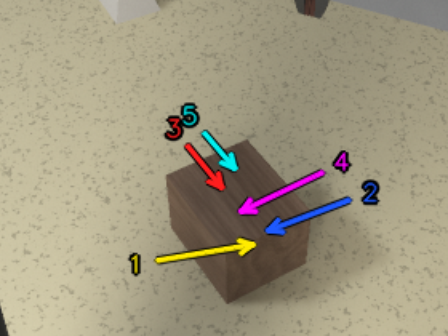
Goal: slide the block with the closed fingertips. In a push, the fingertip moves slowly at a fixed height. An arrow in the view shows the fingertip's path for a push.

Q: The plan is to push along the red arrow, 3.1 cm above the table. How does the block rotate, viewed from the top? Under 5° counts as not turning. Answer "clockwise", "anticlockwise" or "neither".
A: neither
